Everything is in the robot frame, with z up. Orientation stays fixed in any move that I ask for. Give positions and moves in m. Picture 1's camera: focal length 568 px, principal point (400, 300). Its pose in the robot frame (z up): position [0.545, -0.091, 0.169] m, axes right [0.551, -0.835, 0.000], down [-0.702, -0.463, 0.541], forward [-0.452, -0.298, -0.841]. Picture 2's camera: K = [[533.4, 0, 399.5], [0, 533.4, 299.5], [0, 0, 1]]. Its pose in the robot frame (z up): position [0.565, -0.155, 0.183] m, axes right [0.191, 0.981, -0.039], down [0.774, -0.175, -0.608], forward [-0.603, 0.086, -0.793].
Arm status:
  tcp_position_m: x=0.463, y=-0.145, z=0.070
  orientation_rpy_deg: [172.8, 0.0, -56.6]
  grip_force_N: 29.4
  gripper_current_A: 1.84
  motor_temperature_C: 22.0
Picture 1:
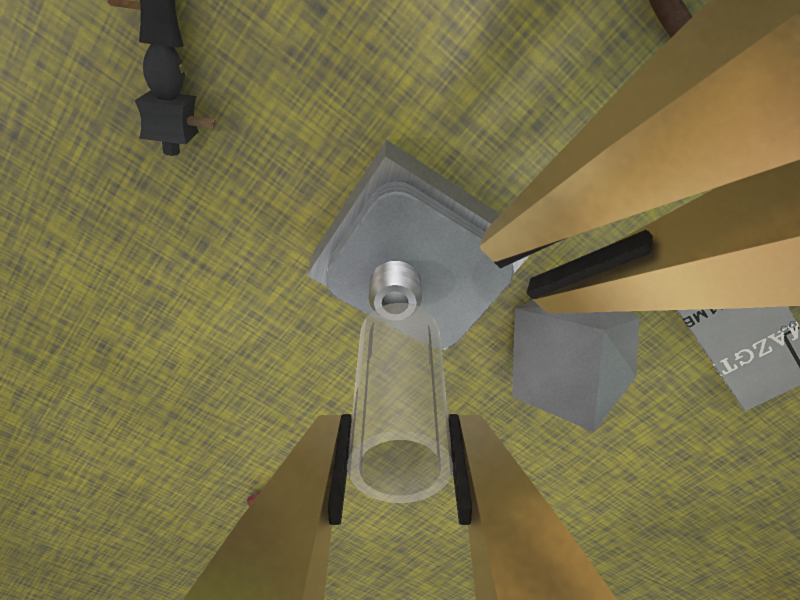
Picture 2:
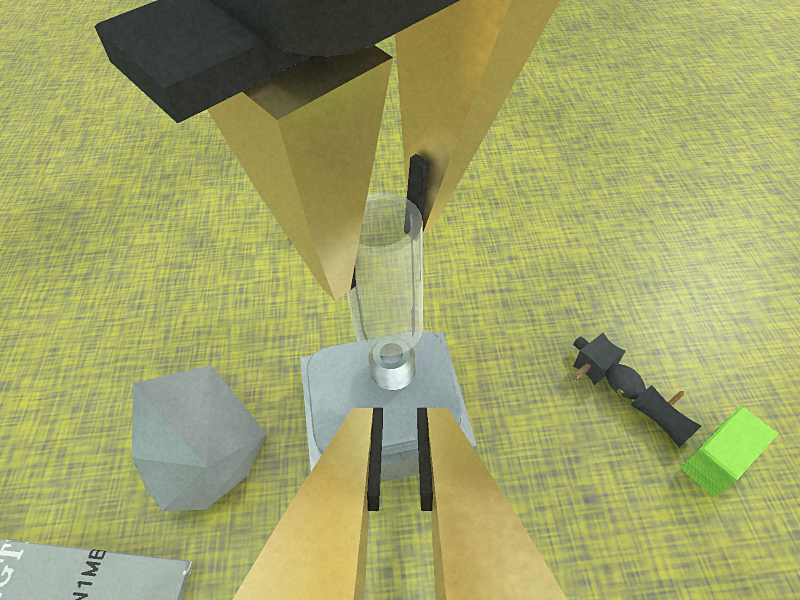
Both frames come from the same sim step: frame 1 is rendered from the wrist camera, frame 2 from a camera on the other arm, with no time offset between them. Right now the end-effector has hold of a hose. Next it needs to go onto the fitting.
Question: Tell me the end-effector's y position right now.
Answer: -0.145 m

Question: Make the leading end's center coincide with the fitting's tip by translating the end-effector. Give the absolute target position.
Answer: x=0.461, y=-0.145, z=0.050
